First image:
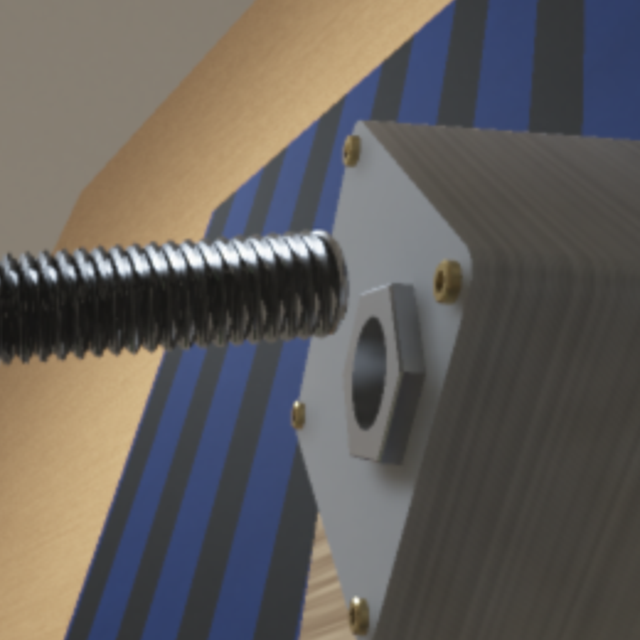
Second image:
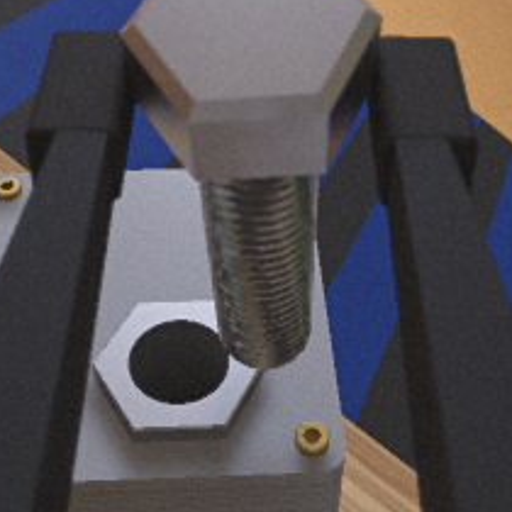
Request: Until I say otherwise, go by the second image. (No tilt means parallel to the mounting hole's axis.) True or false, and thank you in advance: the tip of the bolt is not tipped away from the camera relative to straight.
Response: False
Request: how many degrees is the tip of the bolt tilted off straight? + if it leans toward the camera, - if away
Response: -14.5°
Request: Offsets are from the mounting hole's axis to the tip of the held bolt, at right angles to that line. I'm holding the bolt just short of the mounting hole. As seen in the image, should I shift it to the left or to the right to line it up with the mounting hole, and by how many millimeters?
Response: To the left, 14.6 mm
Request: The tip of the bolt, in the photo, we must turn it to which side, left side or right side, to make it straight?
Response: left
